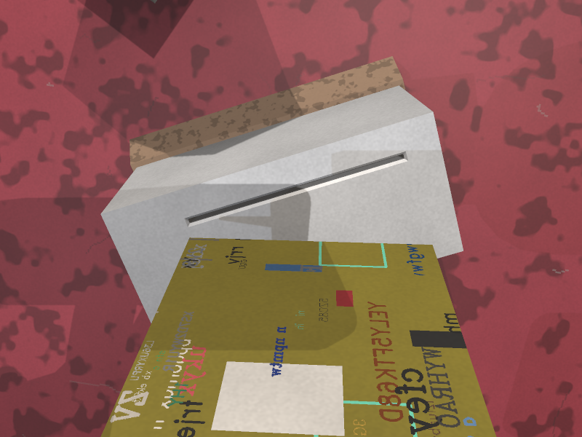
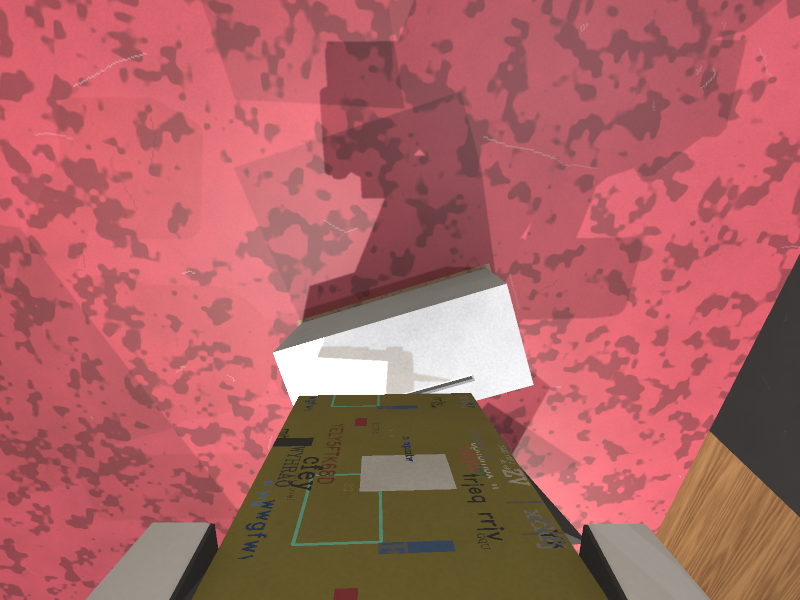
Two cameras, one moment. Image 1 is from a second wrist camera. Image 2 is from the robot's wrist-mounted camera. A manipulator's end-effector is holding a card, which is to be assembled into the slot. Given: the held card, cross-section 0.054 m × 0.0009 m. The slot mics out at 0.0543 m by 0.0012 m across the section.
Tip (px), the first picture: (309, 242)
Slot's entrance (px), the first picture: (294, 190)
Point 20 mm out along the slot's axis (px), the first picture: (297, 220)
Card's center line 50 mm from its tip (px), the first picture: (300, 407)
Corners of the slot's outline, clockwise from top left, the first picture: (191, 218), (399, 155), (400, 160), (193, 222)
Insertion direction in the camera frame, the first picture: [-0.03, -0.37, 0.93]
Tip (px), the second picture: (386, 395)
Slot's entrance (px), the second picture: (396, 398)
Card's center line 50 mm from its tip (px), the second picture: (391, 478)
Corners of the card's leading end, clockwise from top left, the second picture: (303, 395), (466, 392), (466, 395), (303, 398)
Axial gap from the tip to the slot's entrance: 14.1 mm
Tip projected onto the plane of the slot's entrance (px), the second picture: (388, 378)
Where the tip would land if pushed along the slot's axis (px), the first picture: (306, 219)
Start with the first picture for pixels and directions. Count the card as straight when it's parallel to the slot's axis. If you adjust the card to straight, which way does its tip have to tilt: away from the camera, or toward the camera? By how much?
Away from the camera, 4 degrees
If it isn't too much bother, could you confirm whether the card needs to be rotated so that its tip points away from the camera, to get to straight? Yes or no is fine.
Yes
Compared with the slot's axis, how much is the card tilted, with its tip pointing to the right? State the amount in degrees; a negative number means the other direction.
5
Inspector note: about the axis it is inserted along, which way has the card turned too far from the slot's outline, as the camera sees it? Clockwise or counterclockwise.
clockwise
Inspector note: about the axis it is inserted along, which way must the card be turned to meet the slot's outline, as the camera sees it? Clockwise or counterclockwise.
counterclockwise
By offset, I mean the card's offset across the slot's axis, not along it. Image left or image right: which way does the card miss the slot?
Image right
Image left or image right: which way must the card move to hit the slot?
Image left
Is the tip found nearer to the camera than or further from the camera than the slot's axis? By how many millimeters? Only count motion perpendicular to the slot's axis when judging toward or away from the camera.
Further, 7.9 mm
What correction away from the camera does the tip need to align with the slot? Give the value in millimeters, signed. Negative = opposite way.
-7.9
